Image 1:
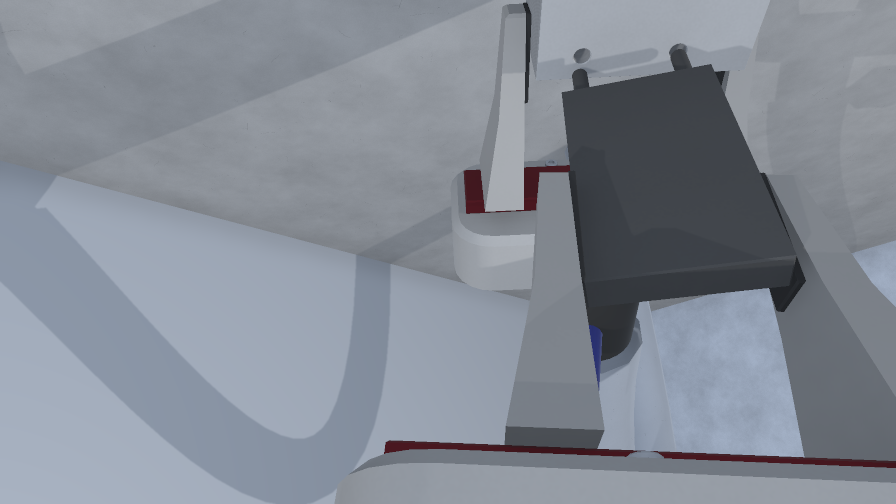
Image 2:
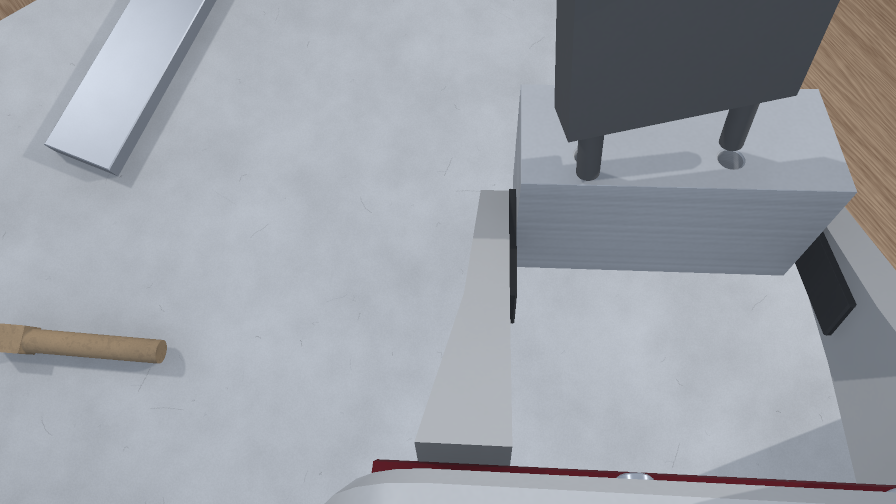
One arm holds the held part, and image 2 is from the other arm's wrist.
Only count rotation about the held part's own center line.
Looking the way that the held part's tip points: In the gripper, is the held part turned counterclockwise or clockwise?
counterclockwise
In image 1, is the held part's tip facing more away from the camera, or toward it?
away
